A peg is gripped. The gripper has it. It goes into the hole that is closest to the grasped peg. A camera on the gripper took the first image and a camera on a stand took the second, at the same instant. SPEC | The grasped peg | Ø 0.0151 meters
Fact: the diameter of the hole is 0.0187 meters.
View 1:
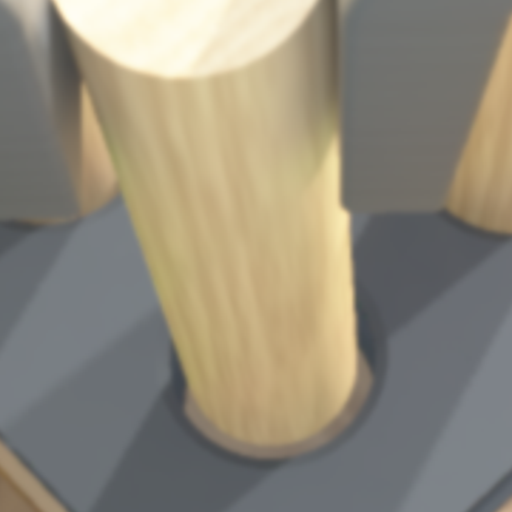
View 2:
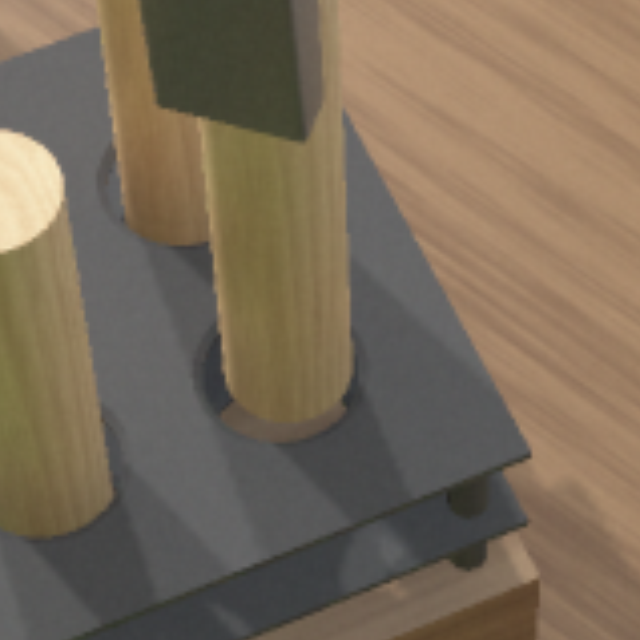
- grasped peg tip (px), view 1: (271, 362)
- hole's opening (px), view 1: (271, 355)
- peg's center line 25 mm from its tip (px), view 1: (255, 283)
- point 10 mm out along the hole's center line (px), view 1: (266, 325)
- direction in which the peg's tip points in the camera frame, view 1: [0.03, 0.15, 0.99]
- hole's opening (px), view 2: (280, 370)
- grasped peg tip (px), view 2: (288, 367)
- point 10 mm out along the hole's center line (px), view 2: (277, 326)
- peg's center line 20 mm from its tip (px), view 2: (282, 277)
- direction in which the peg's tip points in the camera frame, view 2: [0.00, 0.52, 0.86]
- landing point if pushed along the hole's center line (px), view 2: (288, 372)
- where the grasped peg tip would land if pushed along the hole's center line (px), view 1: (272, 366)
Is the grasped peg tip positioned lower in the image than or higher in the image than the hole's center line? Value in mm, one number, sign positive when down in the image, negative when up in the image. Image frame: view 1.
1.0
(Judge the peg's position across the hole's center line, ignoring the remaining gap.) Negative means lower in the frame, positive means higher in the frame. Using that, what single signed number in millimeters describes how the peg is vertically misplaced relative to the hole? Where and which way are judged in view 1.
-1.0 mm
